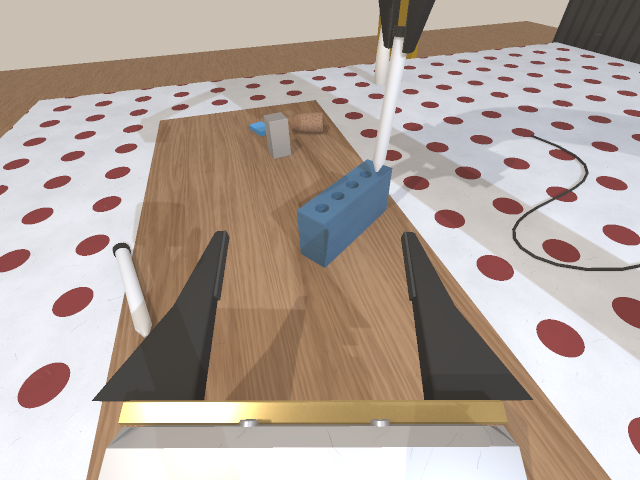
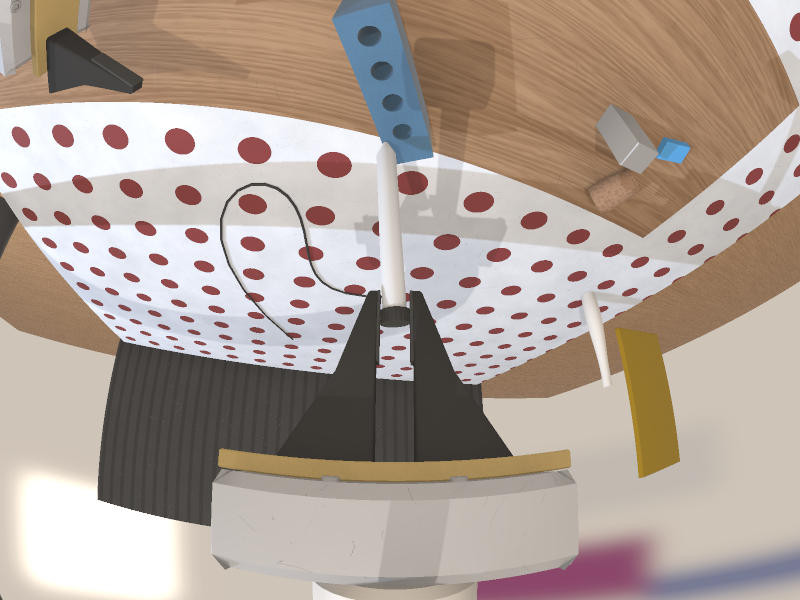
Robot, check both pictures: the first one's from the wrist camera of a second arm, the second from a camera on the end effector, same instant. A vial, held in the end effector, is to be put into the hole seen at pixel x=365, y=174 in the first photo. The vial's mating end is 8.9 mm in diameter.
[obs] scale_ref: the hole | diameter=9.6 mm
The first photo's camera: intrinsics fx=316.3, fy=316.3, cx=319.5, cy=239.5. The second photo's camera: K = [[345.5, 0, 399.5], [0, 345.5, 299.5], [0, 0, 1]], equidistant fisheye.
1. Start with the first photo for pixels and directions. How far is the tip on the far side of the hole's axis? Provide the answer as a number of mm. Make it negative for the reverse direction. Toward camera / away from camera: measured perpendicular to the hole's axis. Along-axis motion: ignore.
-3
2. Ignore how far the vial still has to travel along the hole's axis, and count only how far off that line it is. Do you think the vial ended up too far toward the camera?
Yes
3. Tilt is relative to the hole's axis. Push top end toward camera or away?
toward
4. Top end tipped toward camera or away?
away
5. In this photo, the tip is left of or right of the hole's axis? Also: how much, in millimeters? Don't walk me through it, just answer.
8 mm right
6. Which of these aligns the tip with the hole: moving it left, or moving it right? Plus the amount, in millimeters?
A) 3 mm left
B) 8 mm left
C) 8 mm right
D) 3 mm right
B
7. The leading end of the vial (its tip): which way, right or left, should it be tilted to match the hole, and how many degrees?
Right, 4°
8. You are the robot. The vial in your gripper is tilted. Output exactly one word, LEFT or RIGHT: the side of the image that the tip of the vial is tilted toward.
LEFT
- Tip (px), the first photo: (376, 171)
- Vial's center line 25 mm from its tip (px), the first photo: (383, 136)
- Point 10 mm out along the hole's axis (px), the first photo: (366, 162)
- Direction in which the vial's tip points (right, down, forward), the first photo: [-0.07, 0.81, 0.58]
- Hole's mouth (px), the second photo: (402, 131)
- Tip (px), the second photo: (385, 143)
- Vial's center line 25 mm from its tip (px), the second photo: (387, 184)
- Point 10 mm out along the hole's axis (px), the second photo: (402, 144)
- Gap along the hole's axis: 5 mm
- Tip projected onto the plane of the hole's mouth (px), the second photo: (385, 137)
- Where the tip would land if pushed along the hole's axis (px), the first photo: (376, 177)
